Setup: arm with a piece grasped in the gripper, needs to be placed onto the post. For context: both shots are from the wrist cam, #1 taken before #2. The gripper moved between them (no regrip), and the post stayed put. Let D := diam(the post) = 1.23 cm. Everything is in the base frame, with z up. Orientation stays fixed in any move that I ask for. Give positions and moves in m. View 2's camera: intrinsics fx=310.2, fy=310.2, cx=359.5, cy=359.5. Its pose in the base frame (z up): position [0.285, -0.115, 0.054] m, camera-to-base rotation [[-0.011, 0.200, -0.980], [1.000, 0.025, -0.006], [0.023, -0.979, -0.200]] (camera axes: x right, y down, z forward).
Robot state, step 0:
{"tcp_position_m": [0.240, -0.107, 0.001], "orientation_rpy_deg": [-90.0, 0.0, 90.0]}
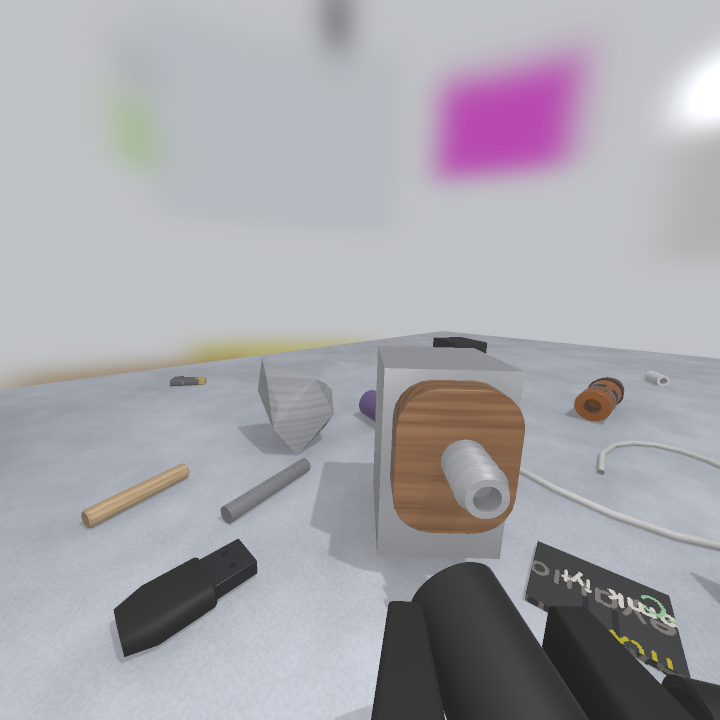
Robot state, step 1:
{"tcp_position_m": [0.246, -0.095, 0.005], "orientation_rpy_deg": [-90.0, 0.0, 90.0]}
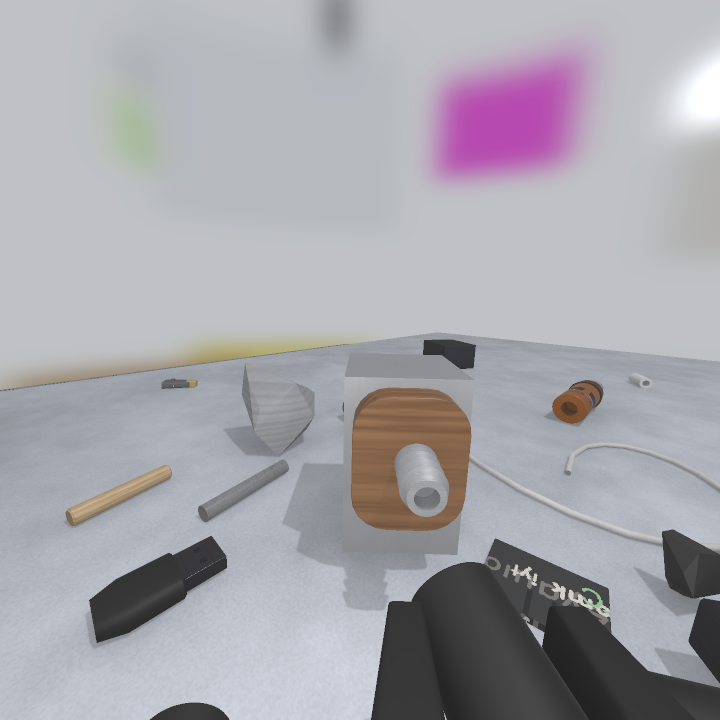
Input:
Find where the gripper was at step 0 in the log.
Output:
[0.240, -0.107, 0.001]
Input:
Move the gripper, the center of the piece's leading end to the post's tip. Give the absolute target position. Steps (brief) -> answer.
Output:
Now at [0.246, -0.095, 0.005]
Move by [-0.022, 0.000, 0.002]
x: 0.246 - 0.022 = 0.224
y: -0.095 + 0.000 = -0.095
z: 0.005 + 0.002 = 0.007
Answer: [0.224, -0.095, 0.007]
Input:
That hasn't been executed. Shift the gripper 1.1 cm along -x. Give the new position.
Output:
[0.235, -0.095, 0.005]
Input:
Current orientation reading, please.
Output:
[-90.0, 0.0, 90.0]
